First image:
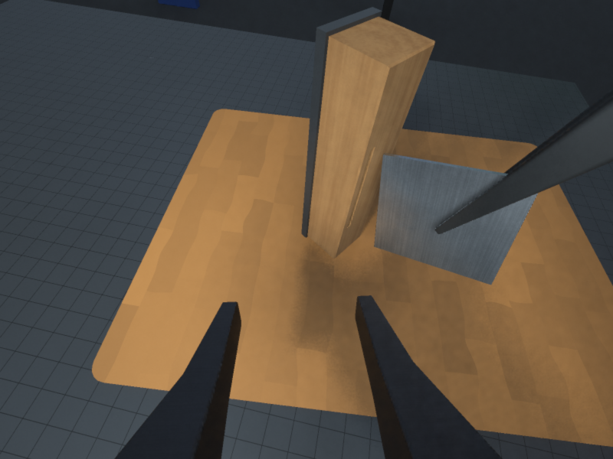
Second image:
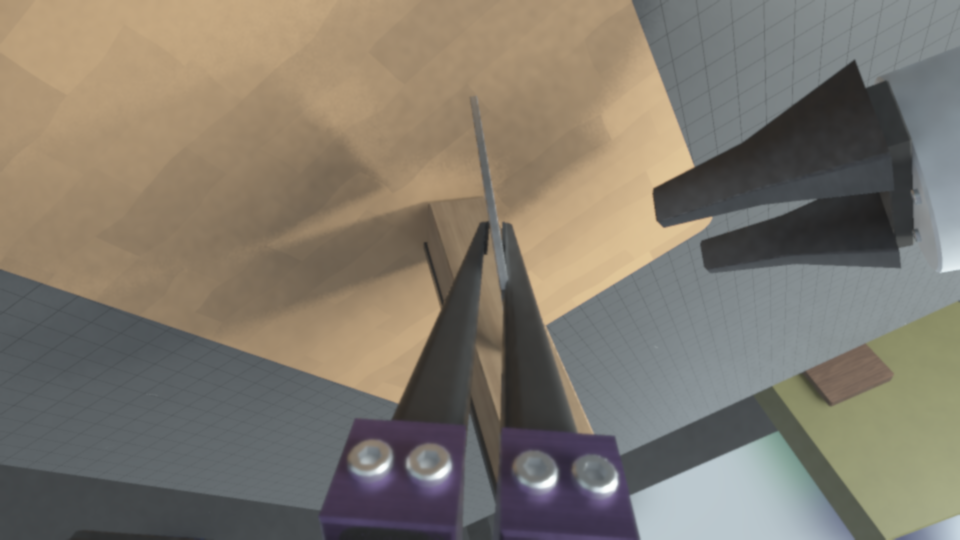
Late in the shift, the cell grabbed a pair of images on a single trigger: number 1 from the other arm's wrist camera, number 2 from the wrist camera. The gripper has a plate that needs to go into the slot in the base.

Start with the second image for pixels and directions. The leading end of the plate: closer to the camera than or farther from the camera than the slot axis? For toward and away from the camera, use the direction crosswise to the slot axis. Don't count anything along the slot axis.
farther
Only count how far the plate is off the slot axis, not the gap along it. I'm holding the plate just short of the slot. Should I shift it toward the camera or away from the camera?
I should shift it toward the camera.
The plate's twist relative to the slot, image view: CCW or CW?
CW
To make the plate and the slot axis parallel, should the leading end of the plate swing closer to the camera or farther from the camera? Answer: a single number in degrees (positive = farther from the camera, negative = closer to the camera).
-21
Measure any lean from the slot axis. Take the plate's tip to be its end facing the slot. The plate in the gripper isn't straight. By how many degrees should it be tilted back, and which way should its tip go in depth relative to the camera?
21°, tip toward the camera
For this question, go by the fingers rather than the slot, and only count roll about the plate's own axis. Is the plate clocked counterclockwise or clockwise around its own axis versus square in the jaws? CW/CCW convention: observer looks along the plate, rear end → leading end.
counterclockwise
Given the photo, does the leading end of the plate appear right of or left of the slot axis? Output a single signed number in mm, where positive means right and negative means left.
-11.0
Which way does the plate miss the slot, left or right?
left
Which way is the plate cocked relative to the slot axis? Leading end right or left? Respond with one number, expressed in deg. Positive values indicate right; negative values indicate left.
6
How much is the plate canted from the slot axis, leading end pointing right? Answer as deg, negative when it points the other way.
6
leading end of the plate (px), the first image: (378, 205)
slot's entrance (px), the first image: (358, 194)
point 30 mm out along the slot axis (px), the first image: (399, 224)
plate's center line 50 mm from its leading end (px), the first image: (467, 228)
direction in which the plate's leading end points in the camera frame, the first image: [-0.85, -0.28, 0.45]
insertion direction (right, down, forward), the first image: [-0.70, -0.62, 0.37]
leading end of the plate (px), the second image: (500, 277)
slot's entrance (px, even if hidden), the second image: (520, 303)
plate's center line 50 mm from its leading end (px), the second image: (492, 219)
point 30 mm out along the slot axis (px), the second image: (532, 255)
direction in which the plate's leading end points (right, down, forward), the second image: [0.09, 0.40, 0.91]
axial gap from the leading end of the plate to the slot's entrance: 10.8 mm
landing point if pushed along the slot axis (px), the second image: (497, 293)
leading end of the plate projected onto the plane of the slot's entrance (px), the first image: (364, 195)
